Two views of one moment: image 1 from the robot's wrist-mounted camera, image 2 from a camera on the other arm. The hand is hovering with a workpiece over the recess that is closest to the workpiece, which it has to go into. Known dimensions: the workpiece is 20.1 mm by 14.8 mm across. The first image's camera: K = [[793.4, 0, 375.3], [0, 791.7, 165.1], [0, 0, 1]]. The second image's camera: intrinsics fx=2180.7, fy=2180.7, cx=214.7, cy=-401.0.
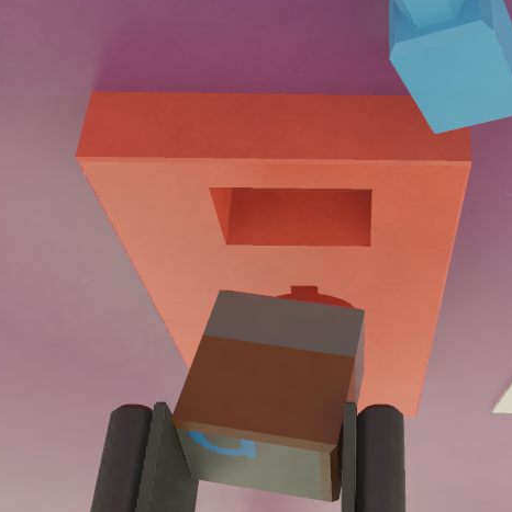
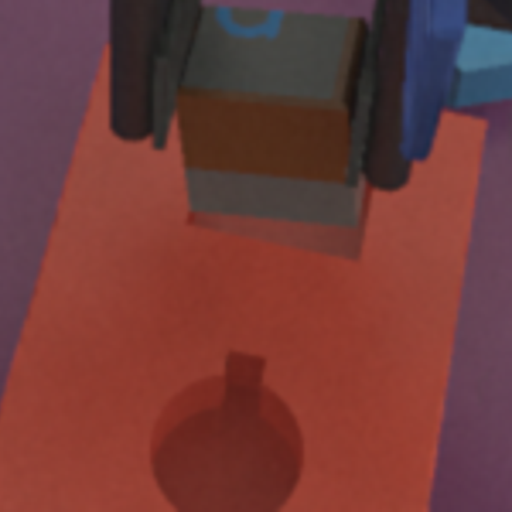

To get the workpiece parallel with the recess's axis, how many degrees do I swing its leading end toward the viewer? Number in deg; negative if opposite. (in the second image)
-14
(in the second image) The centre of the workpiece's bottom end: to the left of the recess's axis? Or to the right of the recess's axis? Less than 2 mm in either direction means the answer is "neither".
neither
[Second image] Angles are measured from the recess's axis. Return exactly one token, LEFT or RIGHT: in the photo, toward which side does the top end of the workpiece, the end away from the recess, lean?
LEFT
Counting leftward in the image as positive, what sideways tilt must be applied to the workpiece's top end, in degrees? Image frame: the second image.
-8°
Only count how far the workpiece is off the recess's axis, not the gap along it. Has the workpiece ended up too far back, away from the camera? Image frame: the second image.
No
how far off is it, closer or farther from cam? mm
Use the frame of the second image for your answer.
closer, 6.5 mm
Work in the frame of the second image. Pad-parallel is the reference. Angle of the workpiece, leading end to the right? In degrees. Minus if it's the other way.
9
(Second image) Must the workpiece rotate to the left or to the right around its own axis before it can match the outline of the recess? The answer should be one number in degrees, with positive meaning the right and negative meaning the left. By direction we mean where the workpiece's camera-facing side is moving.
-1
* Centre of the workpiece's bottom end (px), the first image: (295, 327)
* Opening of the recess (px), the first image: (294, 218)
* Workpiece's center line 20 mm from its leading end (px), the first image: (258, 460)
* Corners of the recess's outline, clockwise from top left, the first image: (208, 187), (372, 189), (370, 246), (225, 245)
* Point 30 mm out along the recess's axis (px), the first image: (280, 429)
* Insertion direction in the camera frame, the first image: [0.00, -0.84, 0.55]
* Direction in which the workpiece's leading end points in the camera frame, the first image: [0.16, -0.68, 0.72]
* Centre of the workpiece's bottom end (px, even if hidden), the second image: (284, 176)
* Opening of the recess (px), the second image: (285, 182)
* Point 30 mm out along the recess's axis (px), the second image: (296, 60)
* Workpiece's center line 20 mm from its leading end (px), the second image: (271, 56)
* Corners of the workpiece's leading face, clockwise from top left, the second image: (220, 128), (368, 142), (351, 226), (197, 210)
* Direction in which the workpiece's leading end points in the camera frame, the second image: [0.09, 0.84, 0.54]
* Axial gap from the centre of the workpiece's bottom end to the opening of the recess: 14.1 mm
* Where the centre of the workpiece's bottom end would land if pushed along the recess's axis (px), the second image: (279, 229)
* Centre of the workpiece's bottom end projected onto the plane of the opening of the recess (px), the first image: (301, 239)
